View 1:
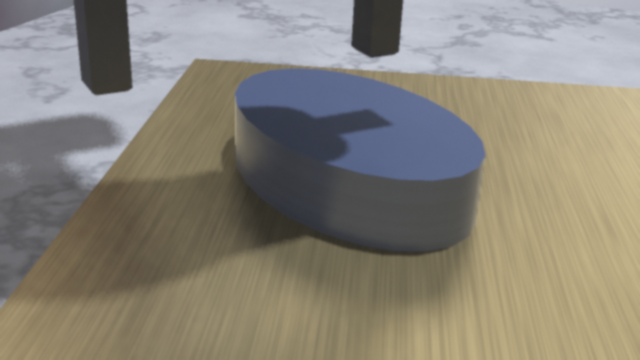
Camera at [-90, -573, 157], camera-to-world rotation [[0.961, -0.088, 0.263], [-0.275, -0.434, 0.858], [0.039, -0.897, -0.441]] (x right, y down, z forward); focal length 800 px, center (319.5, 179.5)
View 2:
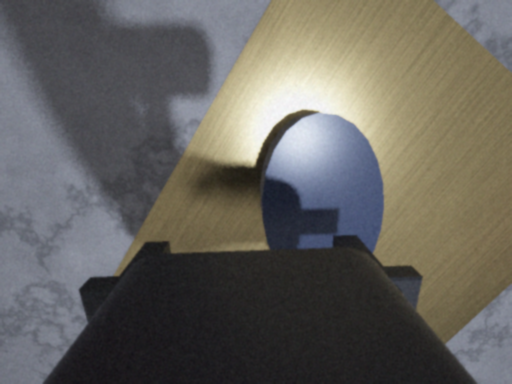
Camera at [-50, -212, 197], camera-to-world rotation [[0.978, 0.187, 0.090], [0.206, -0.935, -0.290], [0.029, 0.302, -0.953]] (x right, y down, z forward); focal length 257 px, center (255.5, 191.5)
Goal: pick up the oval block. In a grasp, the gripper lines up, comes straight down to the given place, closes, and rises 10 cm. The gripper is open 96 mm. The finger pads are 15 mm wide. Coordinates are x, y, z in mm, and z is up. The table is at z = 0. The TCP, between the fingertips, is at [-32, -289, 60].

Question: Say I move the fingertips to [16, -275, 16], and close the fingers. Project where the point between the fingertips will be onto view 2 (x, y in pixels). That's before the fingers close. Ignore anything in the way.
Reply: [316, 212]

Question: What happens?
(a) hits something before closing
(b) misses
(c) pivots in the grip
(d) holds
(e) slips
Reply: d
